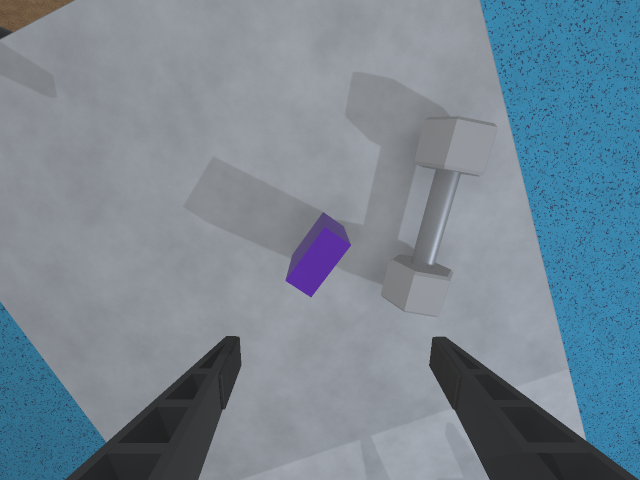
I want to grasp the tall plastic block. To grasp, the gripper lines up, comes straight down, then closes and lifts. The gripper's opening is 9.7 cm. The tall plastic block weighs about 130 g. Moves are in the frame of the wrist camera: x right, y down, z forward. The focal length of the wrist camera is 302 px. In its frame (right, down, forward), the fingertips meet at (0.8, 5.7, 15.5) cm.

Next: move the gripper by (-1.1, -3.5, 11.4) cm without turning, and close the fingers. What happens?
The fingers miss it, and close on air.

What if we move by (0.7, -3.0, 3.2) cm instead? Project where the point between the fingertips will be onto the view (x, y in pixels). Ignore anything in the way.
(344, 283)

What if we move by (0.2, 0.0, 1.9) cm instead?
(338, 339)
